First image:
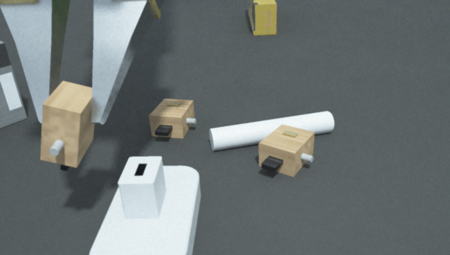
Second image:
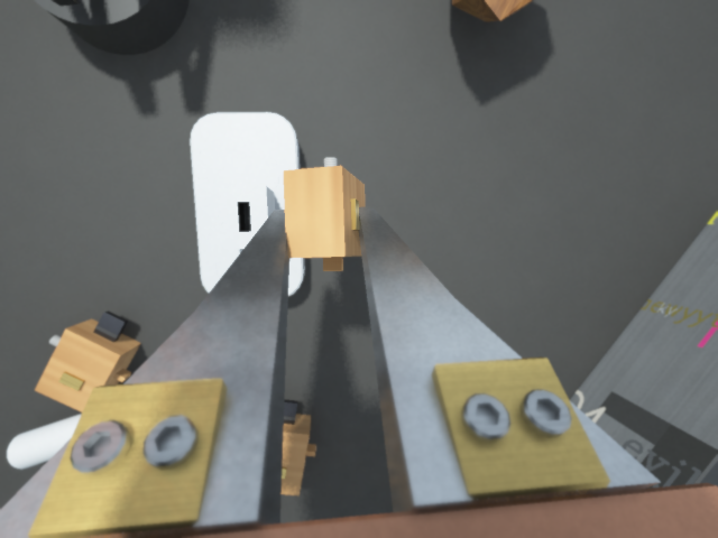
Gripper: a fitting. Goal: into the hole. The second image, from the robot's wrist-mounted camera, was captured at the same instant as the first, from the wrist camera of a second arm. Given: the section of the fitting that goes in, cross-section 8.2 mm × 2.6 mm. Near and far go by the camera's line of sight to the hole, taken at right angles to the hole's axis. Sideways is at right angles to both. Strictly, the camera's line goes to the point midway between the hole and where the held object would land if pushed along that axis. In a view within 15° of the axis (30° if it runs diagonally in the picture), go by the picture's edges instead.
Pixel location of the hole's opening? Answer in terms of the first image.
(140, 169)
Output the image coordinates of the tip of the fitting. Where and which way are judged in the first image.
(67, 165)
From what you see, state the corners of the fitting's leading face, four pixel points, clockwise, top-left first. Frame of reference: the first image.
(67, 159), (73, 160), (66, 171), (60, 169)
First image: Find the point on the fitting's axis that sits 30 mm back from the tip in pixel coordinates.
(70, 105)
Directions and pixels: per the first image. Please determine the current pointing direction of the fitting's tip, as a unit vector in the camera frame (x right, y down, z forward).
[-0.24, 0.82, 0.52]
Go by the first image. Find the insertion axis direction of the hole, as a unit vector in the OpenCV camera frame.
[0.04, 0.88, 0.48]
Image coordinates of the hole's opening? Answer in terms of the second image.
(244, 216)
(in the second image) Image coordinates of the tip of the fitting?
(348, 223)
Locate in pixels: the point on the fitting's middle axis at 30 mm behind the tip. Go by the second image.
(319, 214)
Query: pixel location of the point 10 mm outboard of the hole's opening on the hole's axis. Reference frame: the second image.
(236, 215)
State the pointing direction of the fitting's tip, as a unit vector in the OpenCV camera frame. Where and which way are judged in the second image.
[0.22, -0.05, 0.98]
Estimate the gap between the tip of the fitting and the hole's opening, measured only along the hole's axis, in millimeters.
0.7 mm
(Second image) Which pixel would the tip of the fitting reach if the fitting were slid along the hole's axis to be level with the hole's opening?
(348, 223)
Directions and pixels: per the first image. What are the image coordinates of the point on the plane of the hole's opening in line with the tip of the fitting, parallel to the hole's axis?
(67, 166)
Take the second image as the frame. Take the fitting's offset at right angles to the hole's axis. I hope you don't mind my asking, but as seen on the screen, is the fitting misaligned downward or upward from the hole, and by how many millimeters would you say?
Downward, 2.0 mm
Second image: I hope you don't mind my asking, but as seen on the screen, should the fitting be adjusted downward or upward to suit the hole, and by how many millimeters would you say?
Upward, 2.0 mm
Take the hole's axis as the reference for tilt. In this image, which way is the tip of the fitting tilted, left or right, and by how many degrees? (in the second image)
Right, 17 degrees
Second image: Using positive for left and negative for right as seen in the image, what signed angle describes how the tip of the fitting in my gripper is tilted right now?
-17°
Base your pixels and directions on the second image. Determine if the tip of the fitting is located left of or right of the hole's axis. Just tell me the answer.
Right
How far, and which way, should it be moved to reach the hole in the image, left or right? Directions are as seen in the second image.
32.4 mm left
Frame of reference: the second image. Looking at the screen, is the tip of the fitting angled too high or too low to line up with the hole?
Too low
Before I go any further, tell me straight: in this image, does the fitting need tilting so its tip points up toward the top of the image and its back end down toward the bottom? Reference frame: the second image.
Yes
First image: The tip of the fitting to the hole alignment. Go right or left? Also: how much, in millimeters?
Right, 28.5 mm
